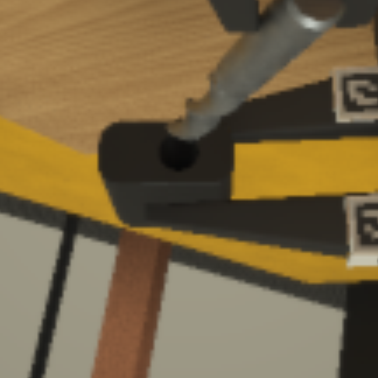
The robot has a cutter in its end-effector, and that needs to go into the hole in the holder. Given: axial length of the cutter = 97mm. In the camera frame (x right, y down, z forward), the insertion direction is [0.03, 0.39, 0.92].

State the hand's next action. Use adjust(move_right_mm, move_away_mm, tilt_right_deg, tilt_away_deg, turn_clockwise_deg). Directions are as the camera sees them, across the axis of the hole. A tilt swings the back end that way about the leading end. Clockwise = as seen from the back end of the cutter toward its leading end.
adjust(-1.6, -0.9, -13, 11, 0)
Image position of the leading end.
(182, 131)
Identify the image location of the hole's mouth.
(178, 151)
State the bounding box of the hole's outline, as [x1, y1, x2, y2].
[158, 133, 198, 170]
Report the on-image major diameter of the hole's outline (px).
40 px
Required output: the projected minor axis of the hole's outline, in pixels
37 px
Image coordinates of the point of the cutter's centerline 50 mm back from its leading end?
(232, 81)
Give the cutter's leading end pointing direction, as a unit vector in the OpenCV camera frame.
[-0.21, 0.22, 0.95]
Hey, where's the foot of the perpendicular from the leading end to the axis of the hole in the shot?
(176, 135)
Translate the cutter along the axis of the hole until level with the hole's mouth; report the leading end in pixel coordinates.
(184, 148)
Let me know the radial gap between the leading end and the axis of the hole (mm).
1.8 mm
